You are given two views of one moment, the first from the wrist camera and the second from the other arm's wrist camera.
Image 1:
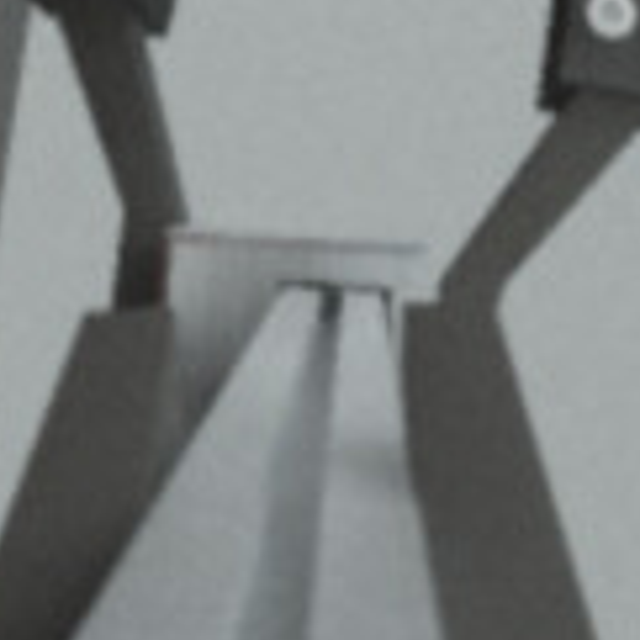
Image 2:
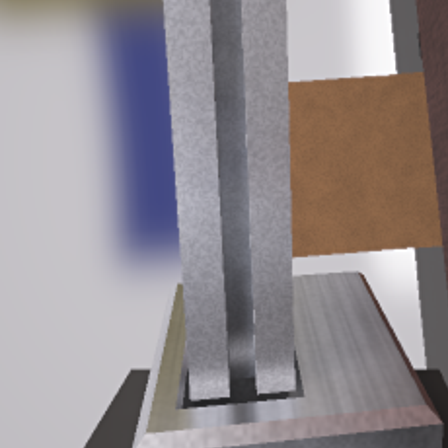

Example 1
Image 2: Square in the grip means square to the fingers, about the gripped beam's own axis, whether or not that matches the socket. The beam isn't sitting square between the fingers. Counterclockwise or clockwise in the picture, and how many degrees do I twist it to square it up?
Counterclockwise, 4°

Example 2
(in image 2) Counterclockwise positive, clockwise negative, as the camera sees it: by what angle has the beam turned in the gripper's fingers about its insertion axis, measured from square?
-4°
